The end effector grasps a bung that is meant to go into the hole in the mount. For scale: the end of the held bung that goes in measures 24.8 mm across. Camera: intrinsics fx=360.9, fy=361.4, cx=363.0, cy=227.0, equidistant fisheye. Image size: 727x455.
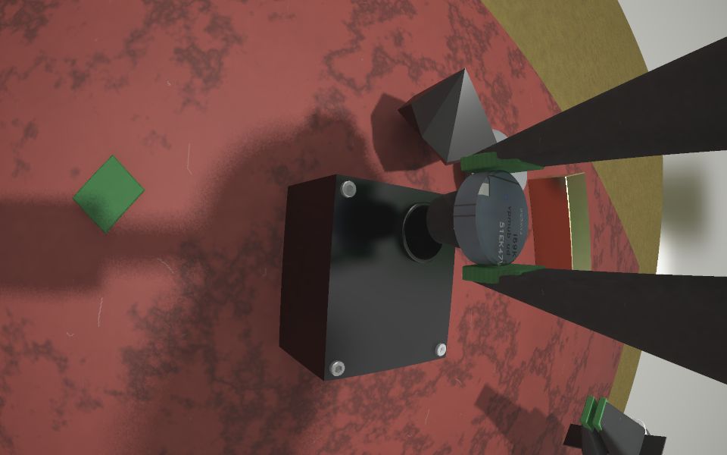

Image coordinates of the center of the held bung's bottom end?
x=443, y=219

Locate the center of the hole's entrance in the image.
x=425, y=232

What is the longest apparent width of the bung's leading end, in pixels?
48 px

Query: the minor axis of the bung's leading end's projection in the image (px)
33 px

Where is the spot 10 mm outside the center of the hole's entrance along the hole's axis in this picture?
x=441, y=232

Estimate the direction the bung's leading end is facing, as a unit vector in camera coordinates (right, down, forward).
[-0.56, 0.01, 0.83]

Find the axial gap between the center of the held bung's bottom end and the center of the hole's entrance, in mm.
17 mm

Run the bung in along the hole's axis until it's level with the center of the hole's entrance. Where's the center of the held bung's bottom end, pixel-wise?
x=416, y=220

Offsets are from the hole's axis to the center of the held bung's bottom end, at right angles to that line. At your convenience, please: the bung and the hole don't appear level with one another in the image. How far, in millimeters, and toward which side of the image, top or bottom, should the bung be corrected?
Toward the bottom, 6 mm

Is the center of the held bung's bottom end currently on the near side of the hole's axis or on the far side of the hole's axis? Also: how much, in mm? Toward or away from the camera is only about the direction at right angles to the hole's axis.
Near side, 6 mm

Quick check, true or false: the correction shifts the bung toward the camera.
False
